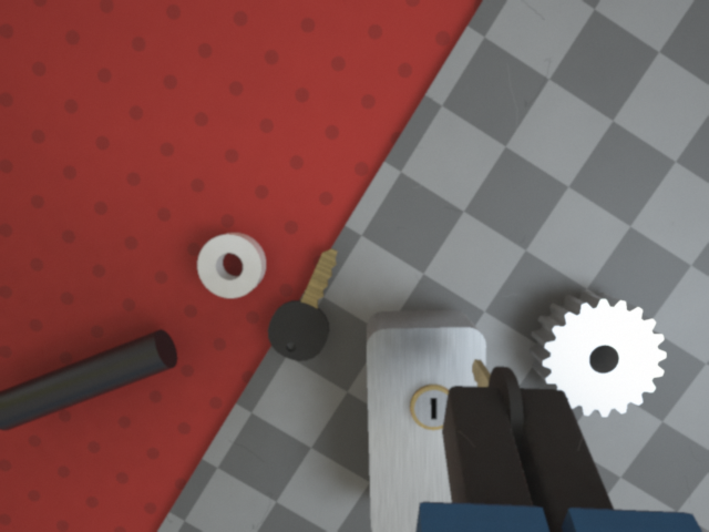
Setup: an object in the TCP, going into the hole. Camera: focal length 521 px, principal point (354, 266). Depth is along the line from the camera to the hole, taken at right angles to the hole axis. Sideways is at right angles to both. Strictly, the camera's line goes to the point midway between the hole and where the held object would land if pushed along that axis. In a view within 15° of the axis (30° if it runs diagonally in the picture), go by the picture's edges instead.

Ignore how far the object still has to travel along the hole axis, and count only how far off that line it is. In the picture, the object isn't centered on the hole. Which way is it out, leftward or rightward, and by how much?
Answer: Rightward, 19 mm

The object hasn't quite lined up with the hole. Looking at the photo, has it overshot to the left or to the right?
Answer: It has overshot to the right.

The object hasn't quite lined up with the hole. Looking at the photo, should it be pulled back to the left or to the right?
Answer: It should be pulled back to the left.

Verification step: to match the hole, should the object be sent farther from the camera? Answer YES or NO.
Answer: YES

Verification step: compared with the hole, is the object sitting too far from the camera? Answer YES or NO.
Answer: NO
